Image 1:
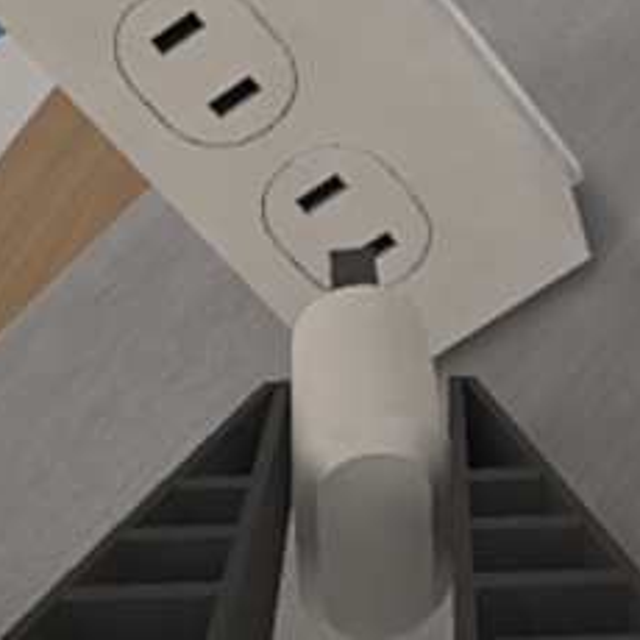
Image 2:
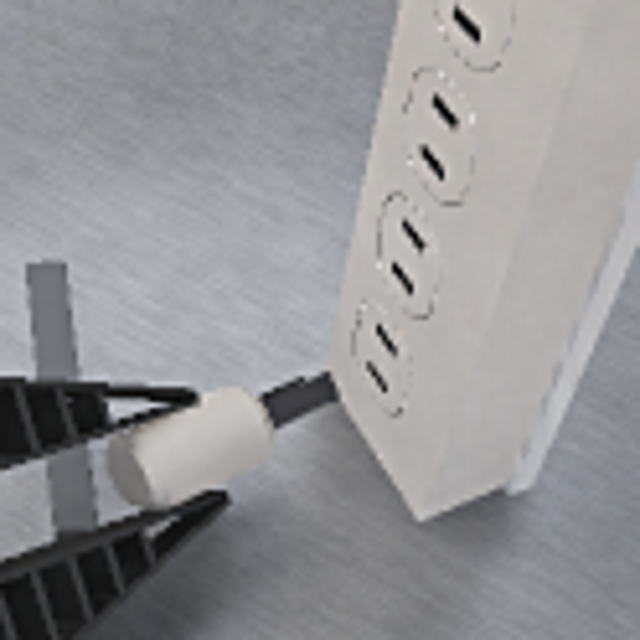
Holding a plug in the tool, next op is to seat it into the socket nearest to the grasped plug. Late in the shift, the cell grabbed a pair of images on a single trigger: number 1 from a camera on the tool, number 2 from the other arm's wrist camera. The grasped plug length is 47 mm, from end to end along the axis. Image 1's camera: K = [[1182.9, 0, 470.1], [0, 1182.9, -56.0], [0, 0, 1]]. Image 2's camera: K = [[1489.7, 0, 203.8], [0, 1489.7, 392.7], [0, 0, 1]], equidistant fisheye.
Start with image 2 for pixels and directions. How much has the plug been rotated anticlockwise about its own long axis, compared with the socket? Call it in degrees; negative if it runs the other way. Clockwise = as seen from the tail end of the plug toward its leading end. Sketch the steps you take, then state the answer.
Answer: Across its leading end, its midline runs from (315, 372) to (327, 399)
Matched to the socket, that would run from (313, 375) to (329, 396)
So it's rolled about 35° clockwise
=> -35

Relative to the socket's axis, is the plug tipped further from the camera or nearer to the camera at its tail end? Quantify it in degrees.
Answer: nearer, 2 degrees

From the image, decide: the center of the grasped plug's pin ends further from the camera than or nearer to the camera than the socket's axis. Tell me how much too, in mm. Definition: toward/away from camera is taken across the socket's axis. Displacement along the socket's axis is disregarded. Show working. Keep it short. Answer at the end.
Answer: Image 2: leading end at (321, 386), socket at (381, 358)
Image 1: leading end at (353, 290), socket at (347, 223)
Let g be the gap along the axis, d the offset away from image 2's camera, and s the offset downward in image 2
s ≈ 1.1 mm
In image 2 it looks 14.0 mm out along the axis: 0.91 g + 0.42 d = 14.0
In image 1 it looks 9.3 mm out along the axis: 0.54 g + 0.83 d - 0.13 s = 9.3
Solving: g = 14.5 mm, d = 2.0 mm
=> further, 2.0 mm

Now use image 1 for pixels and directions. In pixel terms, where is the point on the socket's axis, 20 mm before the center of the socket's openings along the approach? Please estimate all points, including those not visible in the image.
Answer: (342, 304)

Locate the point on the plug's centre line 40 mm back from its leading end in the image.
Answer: (371, 497)

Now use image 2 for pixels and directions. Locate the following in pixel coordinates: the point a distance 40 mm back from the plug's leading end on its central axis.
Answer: (159, 463)

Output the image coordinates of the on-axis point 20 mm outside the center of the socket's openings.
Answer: (300, 388)

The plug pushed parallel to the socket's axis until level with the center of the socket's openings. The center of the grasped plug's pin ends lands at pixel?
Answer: (379, 364)

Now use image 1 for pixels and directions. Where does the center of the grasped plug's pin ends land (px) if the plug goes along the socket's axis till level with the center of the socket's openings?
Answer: (355, 232)
